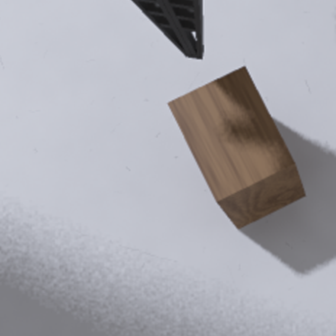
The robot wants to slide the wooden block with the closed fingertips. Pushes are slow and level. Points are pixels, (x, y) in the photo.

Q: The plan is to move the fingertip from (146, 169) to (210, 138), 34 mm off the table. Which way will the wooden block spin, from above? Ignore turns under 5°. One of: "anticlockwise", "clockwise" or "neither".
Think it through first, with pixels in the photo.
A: In the photo, it goes mostly right.
The center of mass is at (241, 152). Projected to the push's height, it's at (237, 146).
The push's line passes above the center of mass.
Pushing right, above the center of mass, turns it clockwise.
Answer: clockwise
